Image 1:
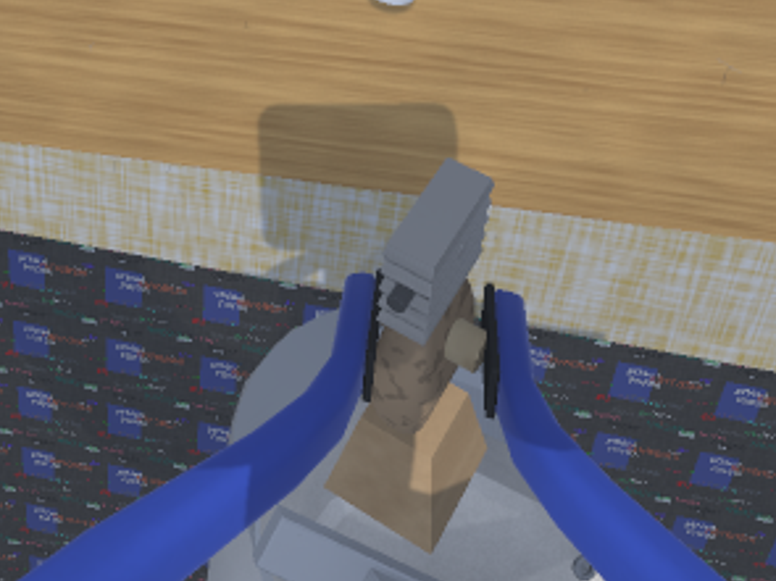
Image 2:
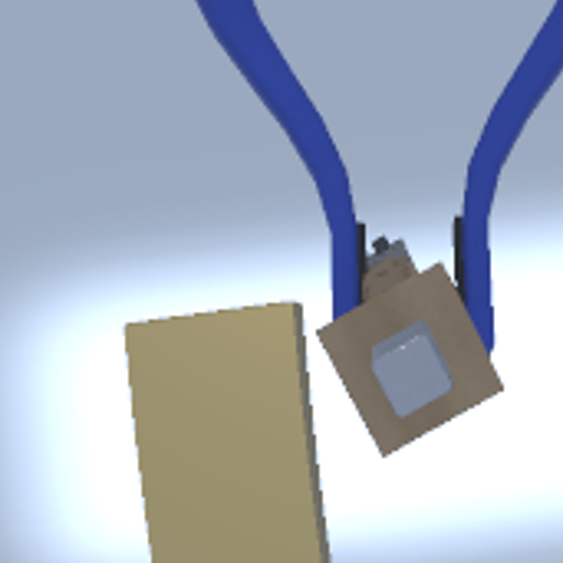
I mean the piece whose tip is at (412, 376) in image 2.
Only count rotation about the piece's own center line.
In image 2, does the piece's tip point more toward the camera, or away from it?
toward
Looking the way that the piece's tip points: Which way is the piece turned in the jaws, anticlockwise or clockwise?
clockwise
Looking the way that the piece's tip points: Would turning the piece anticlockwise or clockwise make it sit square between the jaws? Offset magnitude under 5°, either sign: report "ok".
anticlockwise
